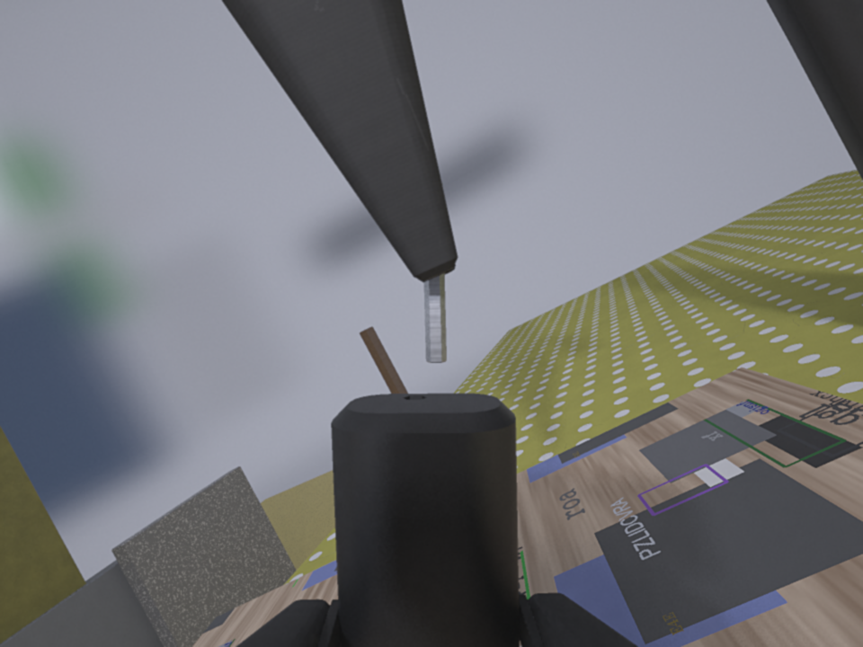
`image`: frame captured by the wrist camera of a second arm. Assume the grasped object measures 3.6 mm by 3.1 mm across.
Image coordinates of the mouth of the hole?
(414, 397)
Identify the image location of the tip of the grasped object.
(436, 362)
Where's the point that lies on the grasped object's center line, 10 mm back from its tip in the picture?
(434, 304)
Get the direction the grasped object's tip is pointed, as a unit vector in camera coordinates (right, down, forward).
[0.03, 1.00, 0.06]
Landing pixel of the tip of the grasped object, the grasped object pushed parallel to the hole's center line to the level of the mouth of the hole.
(437, 396)
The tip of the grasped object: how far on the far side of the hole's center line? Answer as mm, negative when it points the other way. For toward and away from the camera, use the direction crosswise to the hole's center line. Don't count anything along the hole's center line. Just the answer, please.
0.6
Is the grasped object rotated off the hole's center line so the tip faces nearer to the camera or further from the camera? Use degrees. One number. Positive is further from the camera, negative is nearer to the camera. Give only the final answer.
0
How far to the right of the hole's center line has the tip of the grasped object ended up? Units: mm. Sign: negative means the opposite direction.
3.9
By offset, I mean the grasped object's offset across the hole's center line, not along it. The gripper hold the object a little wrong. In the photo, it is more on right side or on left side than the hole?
Right side
